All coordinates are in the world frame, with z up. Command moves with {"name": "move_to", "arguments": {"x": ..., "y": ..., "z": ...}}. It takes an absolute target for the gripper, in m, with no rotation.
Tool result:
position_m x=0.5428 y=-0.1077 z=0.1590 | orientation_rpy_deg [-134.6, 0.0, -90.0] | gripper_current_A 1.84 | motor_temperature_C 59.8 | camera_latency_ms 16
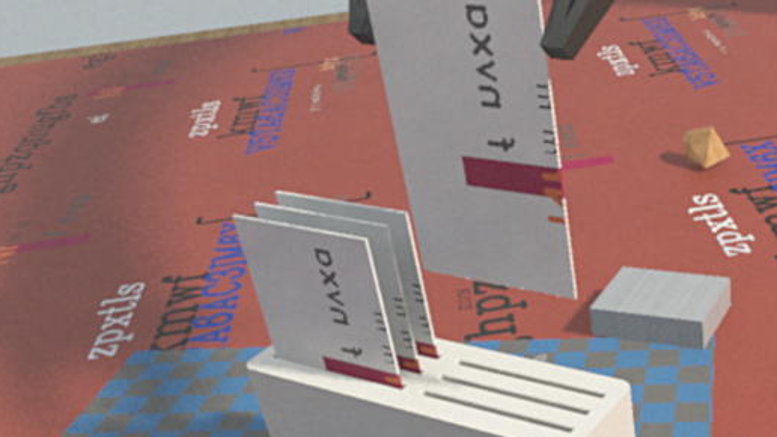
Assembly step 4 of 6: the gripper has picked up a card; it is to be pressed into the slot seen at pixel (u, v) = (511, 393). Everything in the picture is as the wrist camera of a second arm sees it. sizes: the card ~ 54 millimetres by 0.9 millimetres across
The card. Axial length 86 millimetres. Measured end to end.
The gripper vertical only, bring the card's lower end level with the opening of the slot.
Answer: {"name": "move_to", "arguments": {"x": 0.5428, "y": -0.1077, "z": 0.1230}}
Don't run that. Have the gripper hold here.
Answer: {"name": "move_to", "arguments": {"x": 0.5428, "y": -0.1077, "z": 0.1590}}
